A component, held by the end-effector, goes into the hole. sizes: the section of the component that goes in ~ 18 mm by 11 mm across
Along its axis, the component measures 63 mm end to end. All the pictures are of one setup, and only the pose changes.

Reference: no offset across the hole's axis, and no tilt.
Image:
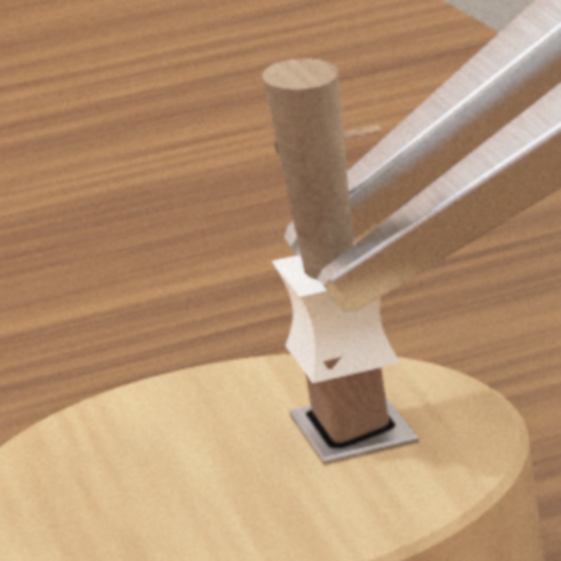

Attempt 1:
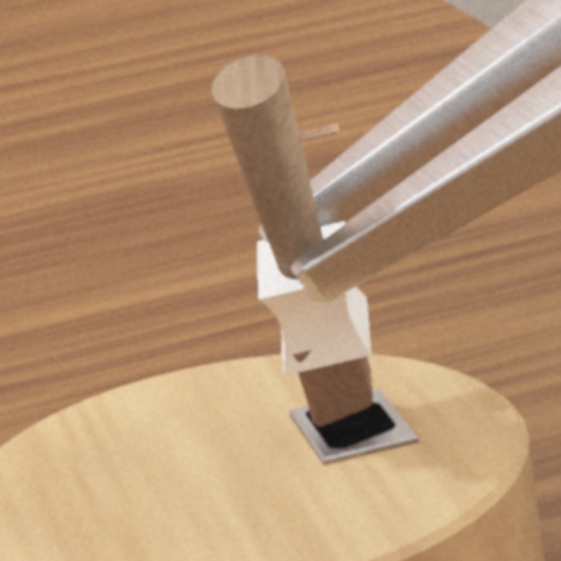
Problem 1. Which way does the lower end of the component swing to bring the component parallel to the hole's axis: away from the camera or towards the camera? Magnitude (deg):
10° towards

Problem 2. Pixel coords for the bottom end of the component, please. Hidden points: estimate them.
(342, 393)
